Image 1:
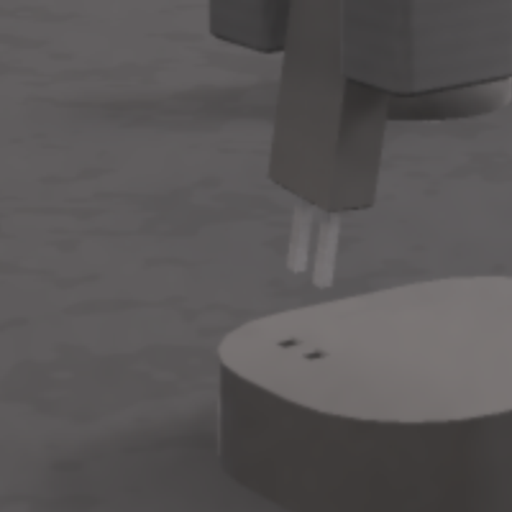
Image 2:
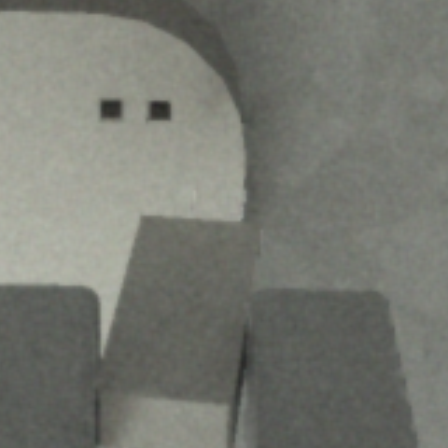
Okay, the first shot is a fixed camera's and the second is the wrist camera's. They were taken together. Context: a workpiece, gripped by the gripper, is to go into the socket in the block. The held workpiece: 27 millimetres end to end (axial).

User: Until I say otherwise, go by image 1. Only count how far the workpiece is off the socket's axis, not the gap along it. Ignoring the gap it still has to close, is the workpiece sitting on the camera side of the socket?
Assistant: No
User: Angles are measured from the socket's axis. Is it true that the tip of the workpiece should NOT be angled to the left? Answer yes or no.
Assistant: yes
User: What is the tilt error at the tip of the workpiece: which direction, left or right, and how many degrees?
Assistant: Left, 7°
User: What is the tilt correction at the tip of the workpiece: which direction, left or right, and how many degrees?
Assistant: Right, 7°
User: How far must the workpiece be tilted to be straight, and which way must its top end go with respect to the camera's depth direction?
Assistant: 3 degrees, top end away from the camera
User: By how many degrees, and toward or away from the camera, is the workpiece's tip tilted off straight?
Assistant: 3 degrees, away from the camera.
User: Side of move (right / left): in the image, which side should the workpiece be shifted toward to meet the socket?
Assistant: Left
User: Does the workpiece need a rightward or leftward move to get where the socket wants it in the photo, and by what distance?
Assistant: Leftward, 1 mm
